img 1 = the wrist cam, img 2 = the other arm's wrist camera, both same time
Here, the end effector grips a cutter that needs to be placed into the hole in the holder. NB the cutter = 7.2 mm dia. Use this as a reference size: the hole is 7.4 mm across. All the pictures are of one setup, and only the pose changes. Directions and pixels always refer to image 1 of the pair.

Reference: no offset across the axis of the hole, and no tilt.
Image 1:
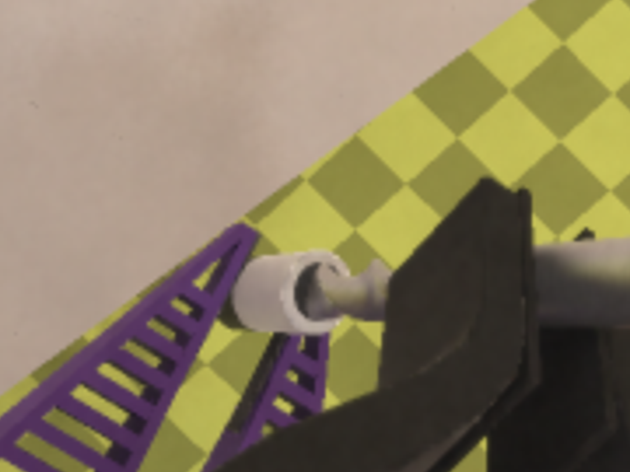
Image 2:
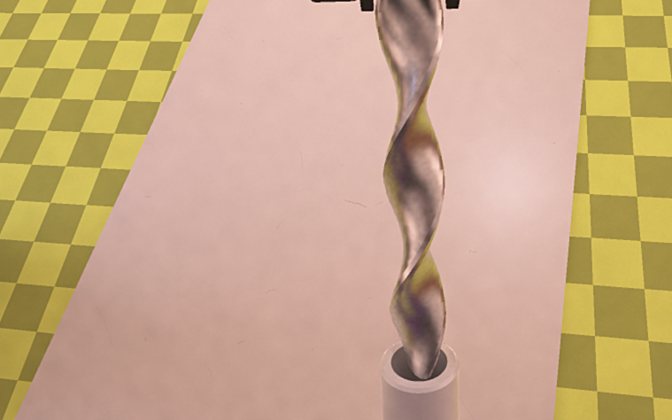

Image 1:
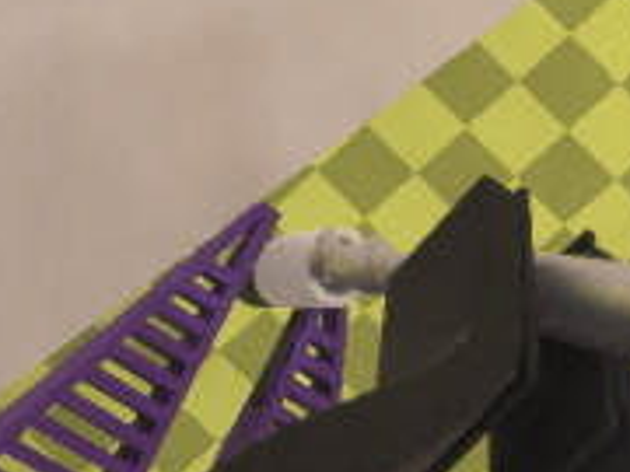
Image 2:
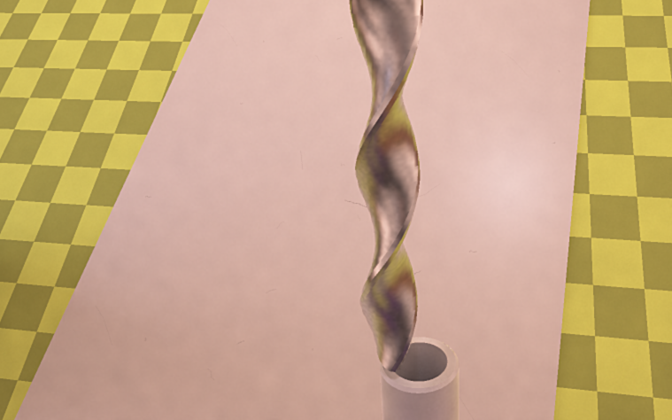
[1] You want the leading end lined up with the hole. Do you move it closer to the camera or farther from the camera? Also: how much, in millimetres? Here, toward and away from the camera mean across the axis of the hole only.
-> Farther, 3 mm
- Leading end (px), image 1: (322, 253)
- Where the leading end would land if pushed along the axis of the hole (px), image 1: (317, 253)

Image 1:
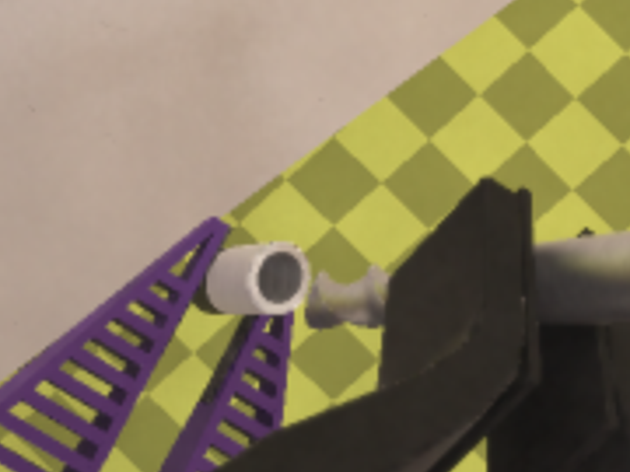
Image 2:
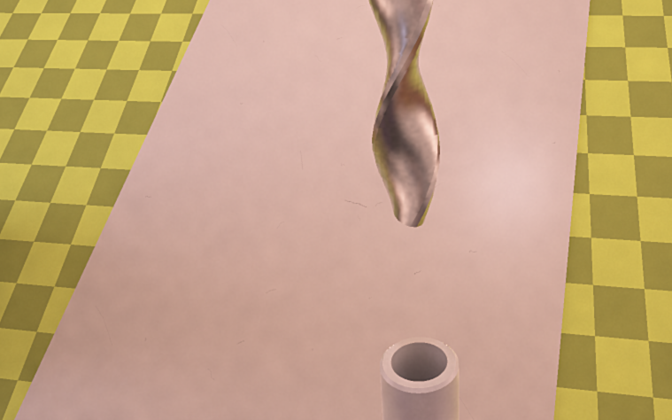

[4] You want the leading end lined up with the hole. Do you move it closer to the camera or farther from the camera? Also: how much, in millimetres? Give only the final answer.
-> Farther, 3 mm
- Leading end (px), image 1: (317, 300)
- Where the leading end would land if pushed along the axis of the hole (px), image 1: (263, 301)

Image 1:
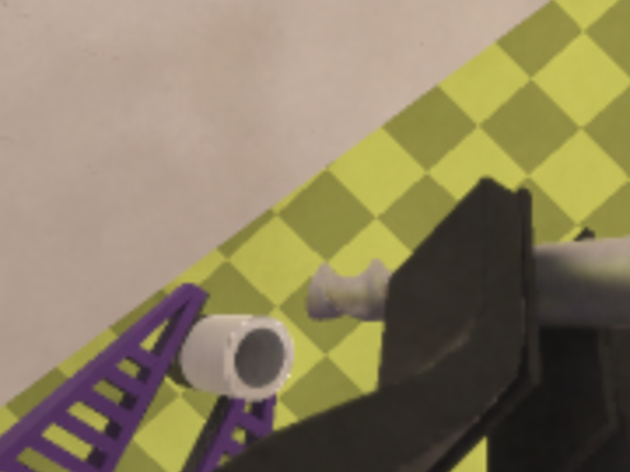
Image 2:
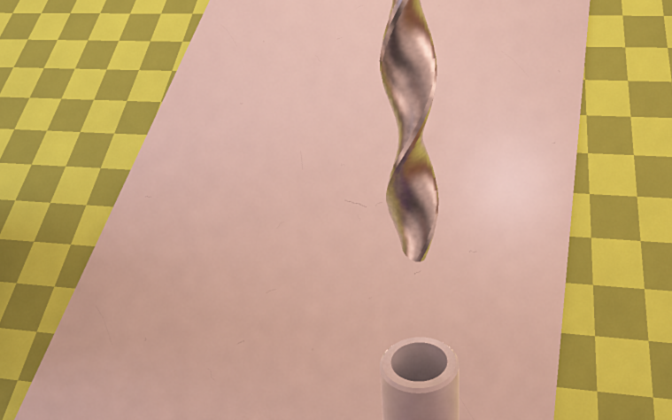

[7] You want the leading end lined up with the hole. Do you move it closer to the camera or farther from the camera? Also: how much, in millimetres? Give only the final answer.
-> Closer, 4 mm
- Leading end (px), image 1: (319, 291)
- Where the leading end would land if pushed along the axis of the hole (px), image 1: (290, 292)

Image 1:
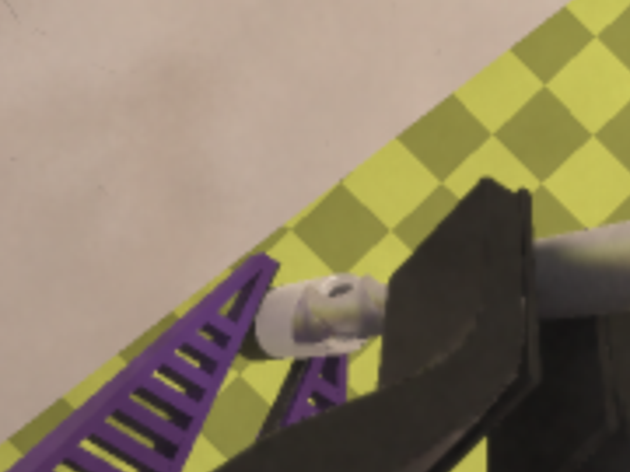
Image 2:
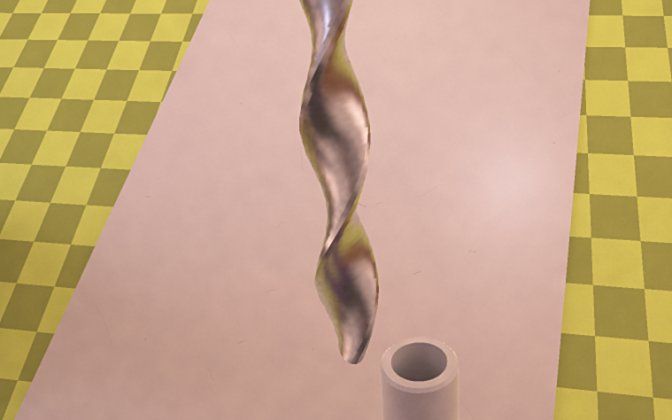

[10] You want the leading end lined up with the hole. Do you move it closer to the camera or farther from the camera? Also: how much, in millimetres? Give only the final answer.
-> Farther, 9 mm
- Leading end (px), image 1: (304, 314)
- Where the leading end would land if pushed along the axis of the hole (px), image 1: (285, 317)
